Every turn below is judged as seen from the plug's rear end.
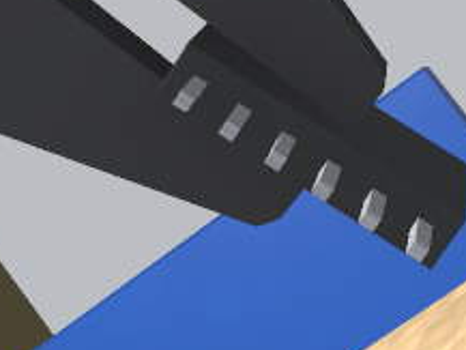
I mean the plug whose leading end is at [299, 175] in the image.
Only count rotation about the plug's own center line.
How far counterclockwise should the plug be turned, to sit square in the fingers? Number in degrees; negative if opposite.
5
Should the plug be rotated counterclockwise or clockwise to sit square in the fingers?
Counterclockwise
